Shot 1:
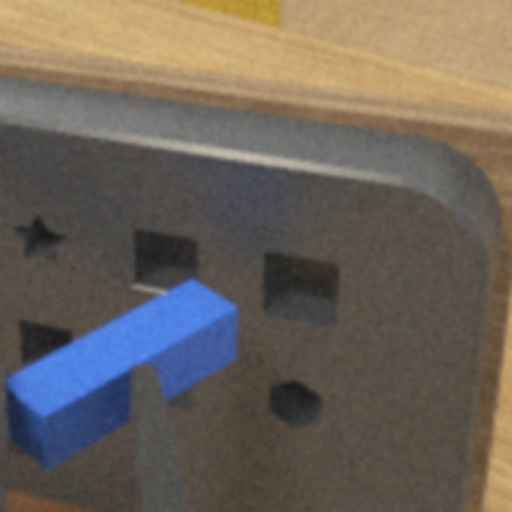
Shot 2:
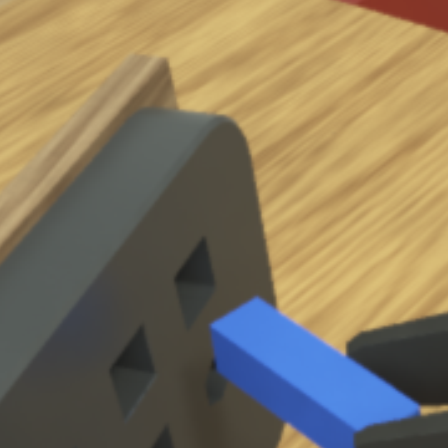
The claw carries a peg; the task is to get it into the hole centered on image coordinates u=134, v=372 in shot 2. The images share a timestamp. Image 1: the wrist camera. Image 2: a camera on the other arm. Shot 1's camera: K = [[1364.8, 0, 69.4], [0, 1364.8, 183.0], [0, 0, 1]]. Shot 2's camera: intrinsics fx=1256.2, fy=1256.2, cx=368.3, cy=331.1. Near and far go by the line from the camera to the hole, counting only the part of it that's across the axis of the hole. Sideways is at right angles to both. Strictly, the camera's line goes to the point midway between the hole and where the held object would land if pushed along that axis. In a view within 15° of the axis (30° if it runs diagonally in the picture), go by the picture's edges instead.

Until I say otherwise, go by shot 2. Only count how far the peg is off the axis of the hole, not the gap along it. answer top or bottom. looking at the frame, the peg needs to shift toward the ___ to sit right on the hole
bottom

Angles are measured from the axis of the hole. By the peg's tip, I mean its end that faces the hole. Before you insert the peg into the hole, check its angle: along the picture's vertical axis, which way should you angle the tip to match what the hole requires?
Down

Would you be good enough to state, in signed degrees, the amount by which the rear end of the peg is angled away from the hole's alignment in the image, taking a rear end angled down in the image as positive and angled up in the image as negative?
+19°

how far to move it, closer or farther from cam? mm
closer, 6.4 mm

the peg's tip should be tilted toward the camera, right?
yes
